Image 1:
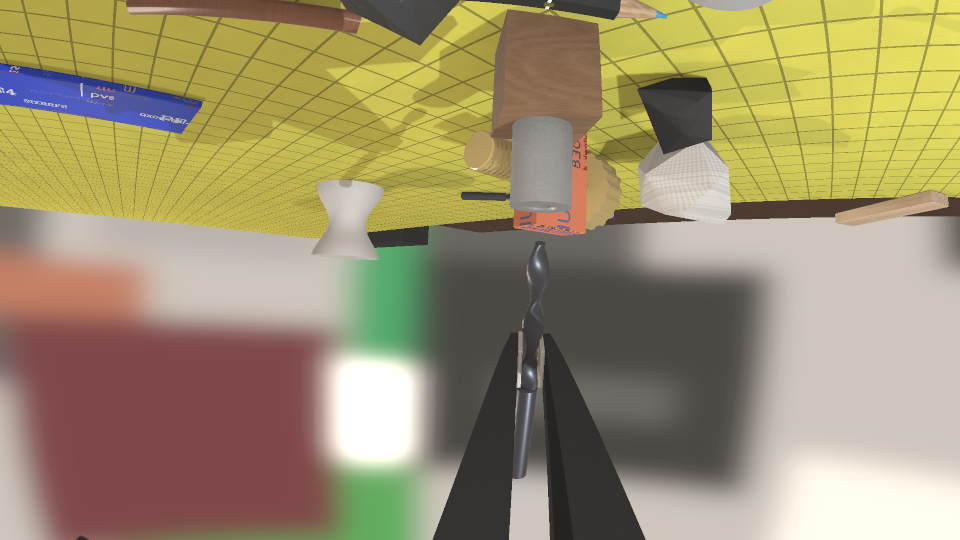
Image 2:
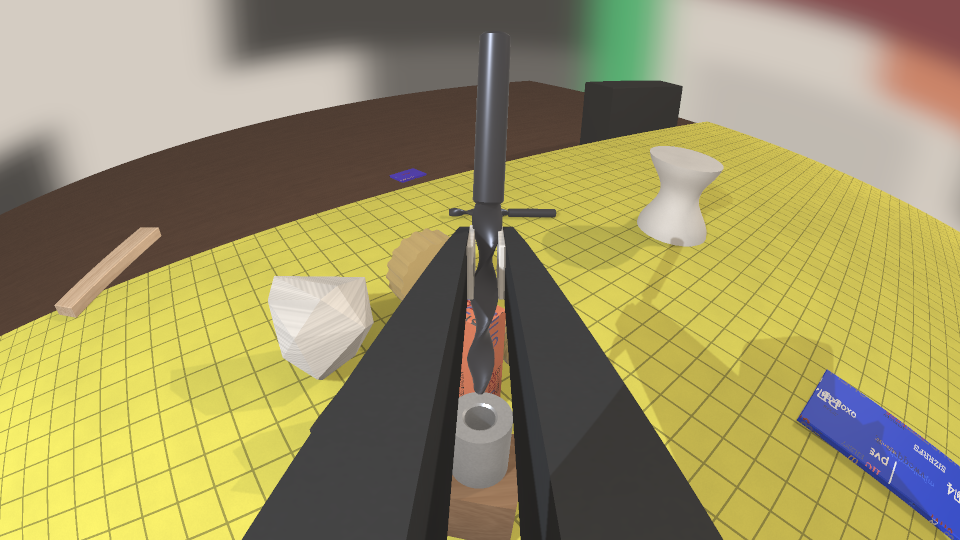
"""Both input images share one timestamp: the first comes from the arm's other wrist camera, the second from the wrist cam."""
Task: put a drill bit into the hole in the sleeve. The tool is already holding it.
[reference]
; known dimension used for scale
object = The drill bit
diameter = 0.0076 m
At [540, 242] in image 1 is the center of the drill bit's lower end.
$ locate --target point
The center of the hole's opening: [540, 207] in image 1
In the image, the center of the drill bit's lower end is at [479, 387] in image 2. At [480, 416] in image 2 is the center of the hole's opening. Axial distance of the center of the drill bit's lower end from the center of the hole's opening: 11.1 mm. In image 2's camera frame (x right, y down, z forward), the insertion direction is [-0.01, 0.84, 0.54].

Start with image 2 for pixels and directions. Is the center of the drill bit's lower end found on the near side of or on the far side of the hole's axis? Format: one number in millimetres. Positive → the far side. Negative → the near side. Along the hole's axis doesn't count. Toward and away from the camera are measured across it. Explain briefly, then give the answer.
Image 2: leading end at [479, 387], hole at [480, 416]
Image 1: leading end at [540, 242], hole at [540, 207]
Let g be the gap along the axis, d the offset away from image 2's camera, and s the offset to the right in image 2
s ≈ -0.3 mm
In image 2 it looks 8.2 mm out along the axis: 0.62 g + 0.79 d = 8.2
In image 1 it looks 11.2 mm out along the axis: 0.98 g + 0.19 d - 0.01 s = 11.2
Solving: g = 11.1 mm, d = 1.7 mm
So: 1.7
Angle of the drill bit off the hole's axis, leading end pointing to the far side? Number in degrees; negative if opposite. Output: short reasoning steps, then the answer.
If it were straight, the drill bit would be seen about 42° from end-on
It's seen about 59° from end-on
Its back end leans 59 - 42 = 17° to the far side, so its leading end points to the near side
So: -17
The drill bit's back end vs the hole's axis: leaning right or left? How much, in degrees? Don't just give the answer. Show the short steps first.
Leading end at [479, 387]
50 mm back along its center line: [487, 207]
If it were straight, that would be at [482, 226]
The difference has a component of 4.9 px right
At about 4.4 px/mm, that's 4.9 / 4.4 = 1.1 mm
Its back end leans asin(1.1 / 50) = 1° that way, so its leading end points left
So: 1° right
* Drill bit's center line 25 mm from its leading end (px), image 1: [533, 317]
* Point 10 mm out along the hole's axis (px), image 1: [539, 238]
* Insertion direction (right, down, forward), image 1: [0.05, -1.00, 0.04]
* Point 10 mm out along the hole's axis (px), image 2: [480, 394]
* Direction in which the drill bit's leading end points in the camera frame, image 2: [-0.04, 0.96, 0.28]
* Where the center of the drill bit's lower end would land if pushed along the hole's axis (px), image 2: [478, 411]
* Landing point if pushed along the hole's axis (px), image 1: [541, 208]
